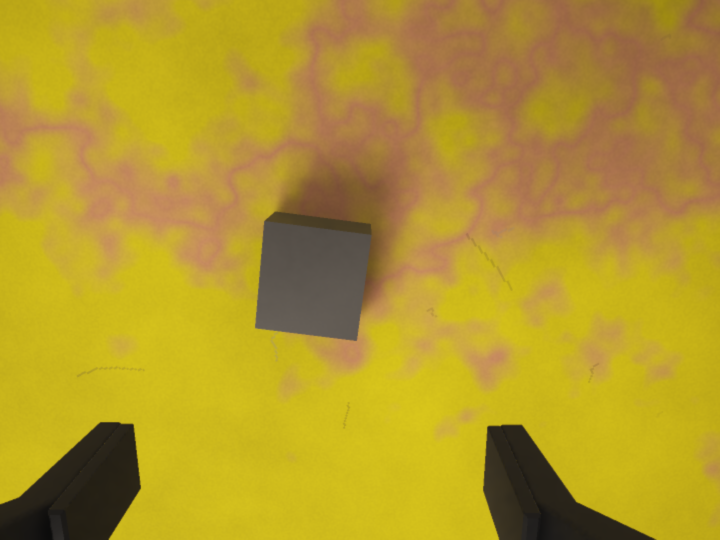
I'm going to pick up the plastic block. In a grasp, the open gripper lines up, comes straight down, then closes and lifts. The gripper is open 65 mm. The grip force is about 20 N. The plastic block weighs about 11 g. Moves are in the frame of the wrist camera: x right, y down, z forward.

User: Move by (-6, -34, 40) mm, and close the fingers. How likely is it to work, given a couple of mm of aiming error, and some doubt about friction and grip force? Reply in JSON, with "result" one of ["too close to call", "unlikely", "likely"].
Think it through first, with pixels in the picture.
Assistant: Open fingertips: (180, 271) and (427, 272)
Their height above the table: 9 mm
Way in: clear.
The fingers overlap it by 7 mm from their tips.
Width at the pads: 27 mm
Once gripped, the pads press on it about 5° from head-on.
Weight: about 11 g
Center of mass: (314, 274), 1 mm horizontally from the middle of where it's gripped
The pads can hold that.
Answer: {"result": "likely"}

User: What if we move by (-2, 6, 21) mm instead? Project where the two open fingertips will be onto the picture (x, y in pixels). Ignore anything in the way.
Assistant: (165, 449) and (451, 451)

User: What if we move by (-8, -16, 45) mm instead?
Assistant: (176, 338) and (415, 339)

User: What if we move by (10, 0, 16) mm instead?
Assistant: (214, 430) and (513, 432)

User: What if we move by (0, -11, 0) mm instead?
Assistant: (138, 397) and (484, 399)

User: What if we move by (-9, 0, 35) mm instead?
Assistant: (157, 408) and (415, 409)
